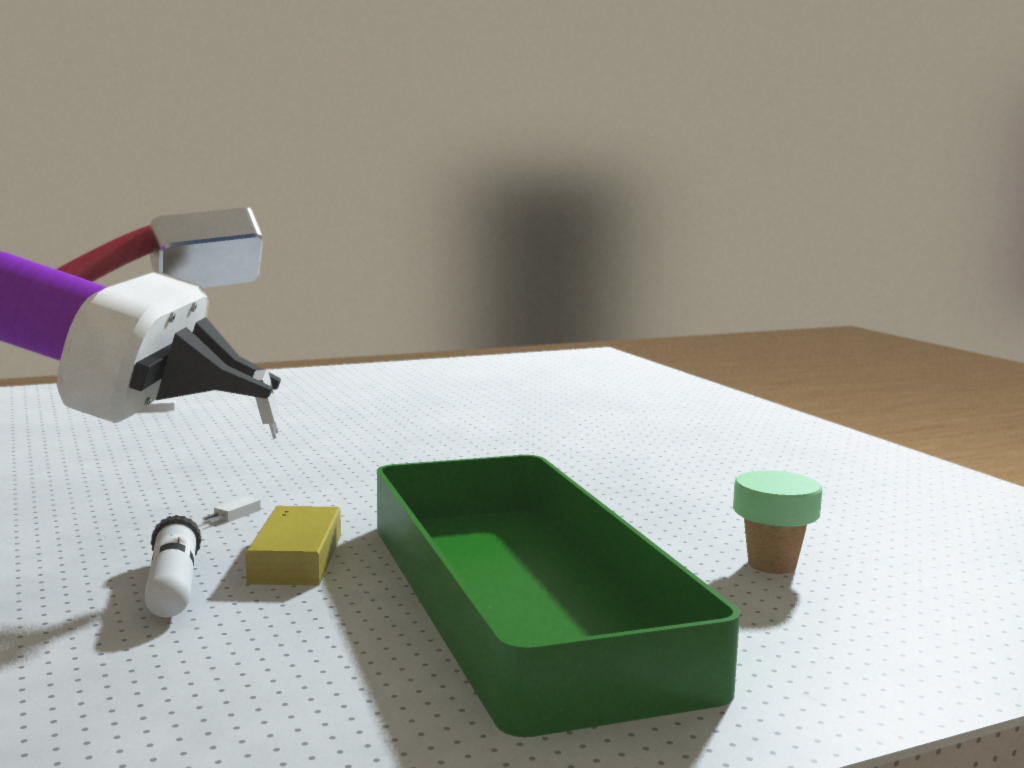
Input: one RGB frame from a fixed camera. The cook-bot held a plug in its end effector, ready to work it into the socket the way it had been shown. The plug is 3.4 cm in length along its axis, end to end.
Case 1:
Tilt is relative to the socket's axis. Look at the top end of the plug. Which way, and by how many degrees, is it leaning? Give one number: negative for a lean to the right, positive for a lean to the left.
+12°
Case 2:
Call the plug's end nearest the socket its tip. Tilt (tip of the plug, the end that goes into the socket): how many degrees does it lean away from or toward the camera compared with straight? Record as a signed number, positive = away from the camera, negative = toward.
15°
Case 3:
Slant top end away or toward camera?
away
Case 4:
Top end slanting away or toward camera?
toward
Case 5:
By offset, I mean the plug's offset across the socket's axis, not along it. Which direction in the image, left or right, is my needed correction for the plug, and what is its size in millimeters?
Right, 3.5 mm
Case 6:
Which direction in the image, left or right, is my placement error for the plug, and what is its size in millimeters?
Left, 3.5 mm
